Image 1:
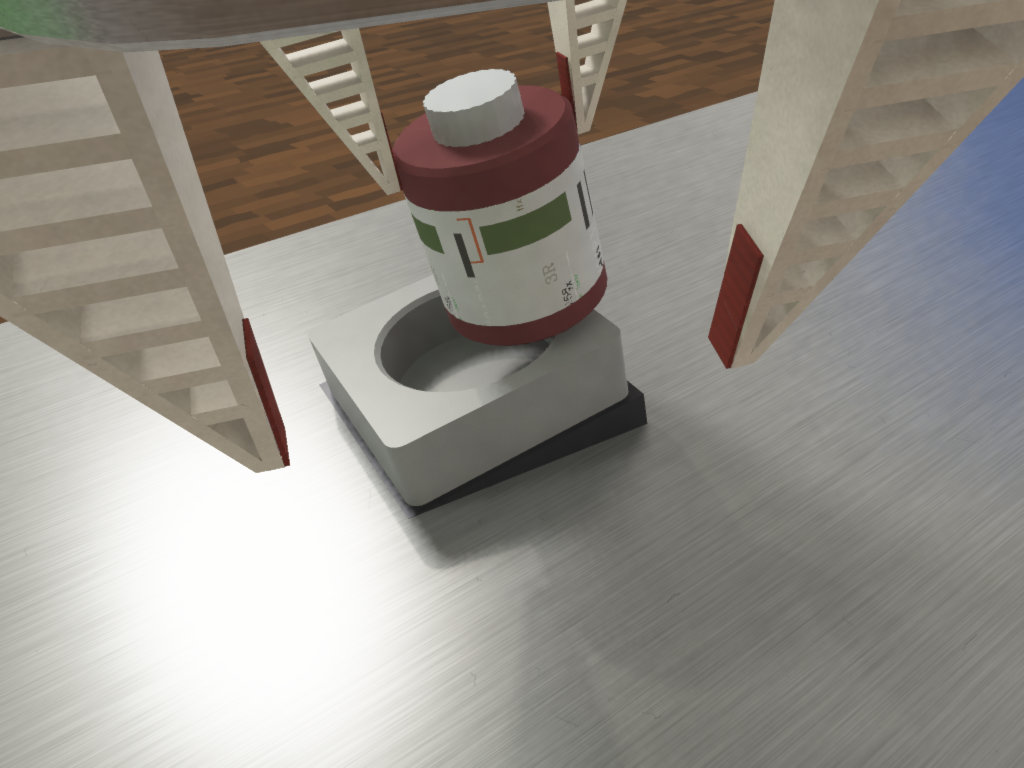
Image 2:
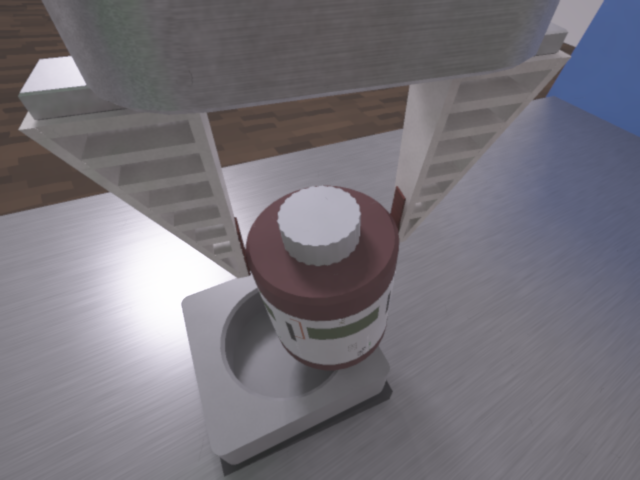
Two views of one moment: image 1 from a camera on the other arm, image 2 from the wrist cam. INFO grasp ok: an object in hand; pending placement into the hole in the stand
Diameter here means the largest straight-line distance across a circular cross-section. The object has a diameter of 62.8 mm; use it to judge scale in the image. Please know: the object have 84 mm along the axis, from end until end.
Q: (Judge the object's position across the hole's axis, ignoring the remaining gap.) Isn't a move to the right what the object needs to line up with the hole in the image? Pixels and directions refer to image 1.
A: No
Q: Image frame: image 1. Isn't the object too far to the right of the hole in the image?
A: Yes
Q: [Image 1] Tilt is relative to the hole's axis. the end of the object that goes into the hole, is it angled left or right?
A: right
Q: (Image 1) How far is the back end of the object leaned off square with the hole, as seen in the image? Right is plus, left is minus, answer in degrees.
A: -4°
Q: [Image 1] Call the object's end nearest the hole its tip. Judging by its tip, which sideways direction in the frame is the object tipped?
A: Right
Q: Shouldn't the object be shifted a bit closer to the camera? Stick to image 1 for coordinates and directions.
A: Yes
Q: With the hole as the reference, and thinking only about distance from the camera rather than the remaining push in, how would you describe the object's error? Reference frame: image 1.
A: Further from the camera than the target
